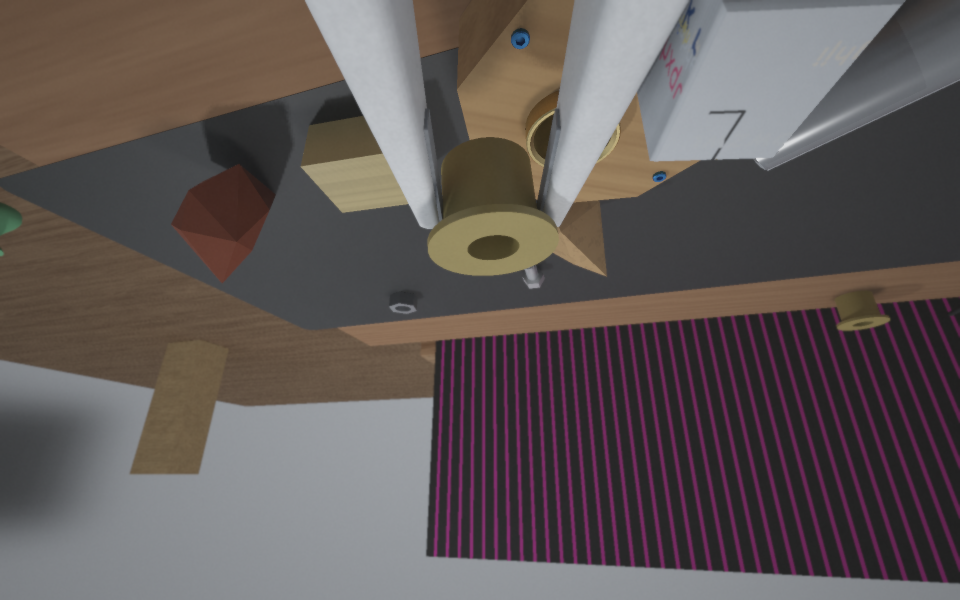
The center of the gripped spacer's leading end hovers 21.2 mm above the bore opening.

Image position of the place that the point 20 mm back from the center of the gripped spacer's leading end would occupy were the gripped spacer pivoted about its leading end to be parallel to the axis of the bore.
(486, 236)

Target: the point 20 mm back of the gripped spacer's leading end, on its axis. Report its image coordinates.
(492, 237)

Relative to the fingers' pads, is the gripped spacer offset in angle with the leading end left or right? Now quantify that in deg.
left, 4°

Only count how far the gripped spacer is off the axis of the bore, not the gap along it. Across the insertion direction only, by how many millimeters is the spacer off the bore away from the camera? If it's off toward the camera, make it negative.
-16 mm

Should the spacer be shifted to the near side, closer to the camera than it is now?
No

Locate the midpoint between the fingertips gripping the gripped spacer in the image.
(489, 222)

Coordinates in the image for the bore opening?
(572, 141)

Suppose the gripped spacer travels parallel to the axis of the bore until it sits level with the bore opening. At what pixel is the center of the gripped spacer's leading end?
(485, 108)

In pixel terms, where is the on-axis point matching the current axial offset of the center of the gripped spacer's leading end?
(578, 198)

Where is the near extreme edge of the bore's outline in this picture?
(574, 110)

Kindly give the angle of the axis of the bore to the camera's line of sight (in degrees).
48°

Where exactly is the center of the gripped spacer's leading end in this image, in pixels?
(485, 169)

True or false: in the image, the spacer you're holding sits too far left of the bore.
True

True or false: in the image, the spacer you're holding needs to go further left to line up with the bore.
False

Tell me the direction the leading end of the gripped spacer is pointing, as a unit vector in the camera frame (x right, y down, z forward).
[-0.08, -0.93, 0.35]

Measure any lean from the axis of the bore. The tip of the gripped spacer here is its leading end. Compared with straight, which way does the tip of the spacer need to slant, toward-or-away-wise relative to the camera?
Away from the camera

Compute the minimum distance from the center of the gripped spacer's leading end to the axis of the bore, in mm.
29 mm
